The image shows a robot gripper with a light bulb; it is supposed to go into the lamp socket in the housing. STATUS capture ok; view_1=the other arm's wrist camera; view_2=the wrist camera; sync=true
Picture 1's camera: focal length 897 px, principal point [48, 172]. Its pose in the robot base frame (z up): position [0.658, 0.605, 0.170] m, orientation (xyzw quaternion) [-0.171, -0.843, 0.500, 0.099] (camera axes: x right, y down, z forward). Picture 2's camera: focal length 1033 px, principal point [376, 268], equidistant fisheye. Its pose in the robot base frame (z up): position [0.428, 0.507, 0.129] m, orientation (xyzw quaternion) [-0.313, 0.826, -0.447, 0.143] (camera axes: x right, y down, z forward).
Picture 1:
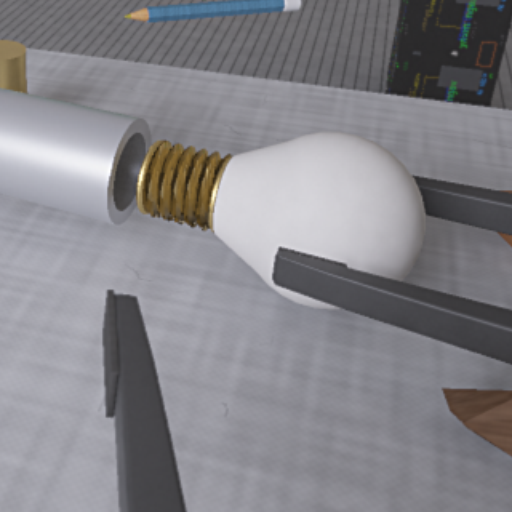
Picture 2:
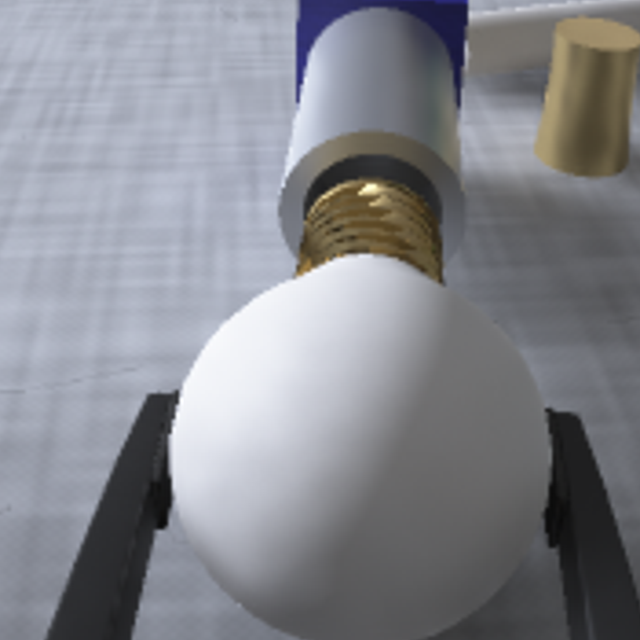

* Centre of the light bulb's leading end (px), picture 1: [150, 176]
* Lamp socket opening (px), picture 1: [130, 171]
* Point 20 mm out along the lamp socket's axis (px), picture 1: [187, 185]
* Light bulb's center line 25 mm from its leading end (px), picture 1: [224, 194]
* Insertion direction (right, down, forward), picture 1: [-0.88, -0.22, 0.42]
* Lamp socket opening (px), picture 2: [372, 216]
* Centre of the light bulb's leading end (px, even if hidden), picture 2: [371, 235]
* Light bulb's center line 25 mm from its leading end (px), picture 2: [367, 317]
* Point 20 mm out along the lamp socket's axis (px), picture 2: [369, 275]
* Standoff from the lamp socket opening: 0.007 m
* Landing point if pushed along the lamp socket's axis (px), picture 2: [372, 215]
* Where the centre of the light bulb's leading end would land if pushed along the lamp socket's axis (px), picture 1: [130, 171]
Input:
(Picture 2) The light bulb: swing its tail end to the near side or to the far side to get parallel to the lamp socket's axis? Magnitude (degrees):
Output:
0.0°
